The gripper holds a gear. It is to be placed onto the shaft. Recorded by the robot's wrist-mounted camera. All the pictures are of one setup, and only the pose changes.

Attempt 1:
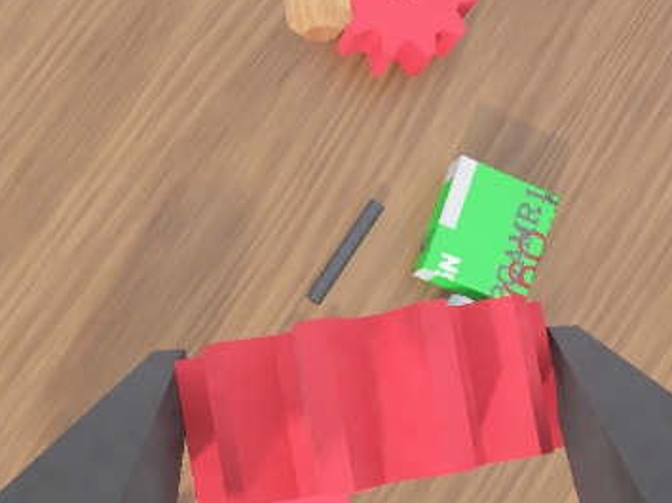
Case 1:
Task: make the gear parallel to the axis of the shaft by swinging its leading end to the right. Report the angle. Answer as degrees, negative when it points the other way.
+4
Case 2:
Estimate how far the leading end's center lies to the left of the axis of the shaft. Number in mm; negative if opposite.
-0.5
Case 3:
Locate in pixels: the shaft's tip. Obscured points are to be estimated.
(321, 33)

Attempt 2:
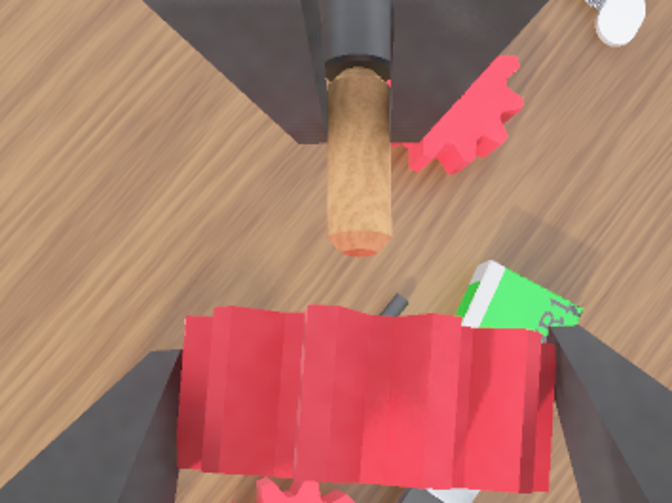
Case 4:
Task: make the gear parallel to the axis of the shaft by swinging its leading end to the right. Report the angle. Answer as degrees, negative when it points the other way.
-4
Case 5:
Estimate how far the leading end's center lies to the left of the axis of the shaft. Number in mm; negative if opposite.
-1.5
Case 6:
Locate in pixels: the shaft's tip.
(359, 252)
